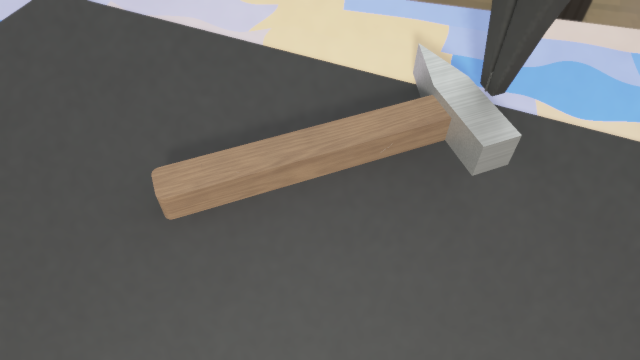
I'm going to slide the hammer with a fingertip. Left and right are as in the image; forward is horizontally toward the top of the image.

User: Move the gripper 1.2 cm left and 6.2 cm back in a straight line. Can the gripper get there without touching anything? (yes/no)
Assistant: no
